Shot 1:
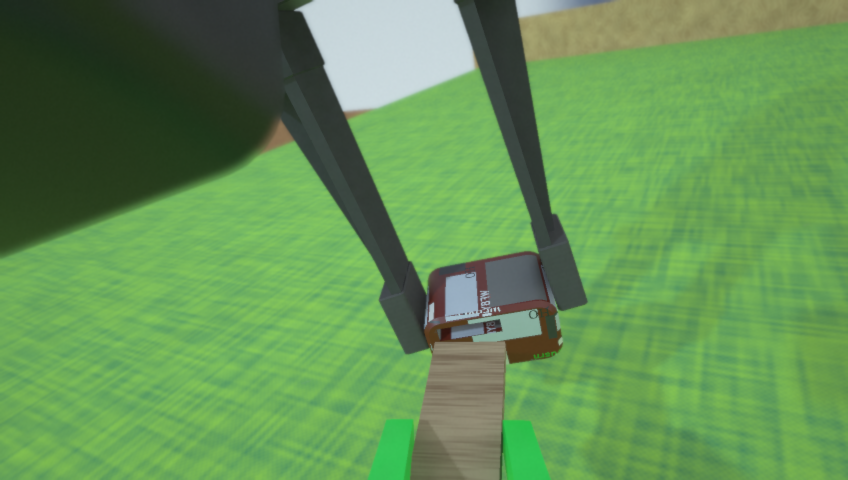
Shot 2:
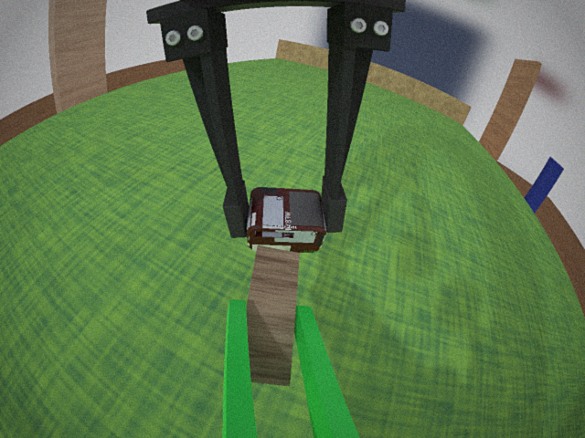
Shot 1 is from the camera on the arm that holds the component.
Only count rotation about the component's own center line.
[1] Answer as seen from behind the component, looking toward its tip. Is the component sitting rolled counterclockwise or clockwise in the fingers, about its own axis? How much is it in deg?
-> counterclockwise, 7°
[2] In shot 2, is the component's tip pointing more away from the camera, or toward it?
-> away
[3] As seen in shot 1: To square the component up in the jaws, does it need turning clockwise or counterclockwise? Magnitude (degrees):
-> clockwise, 7°
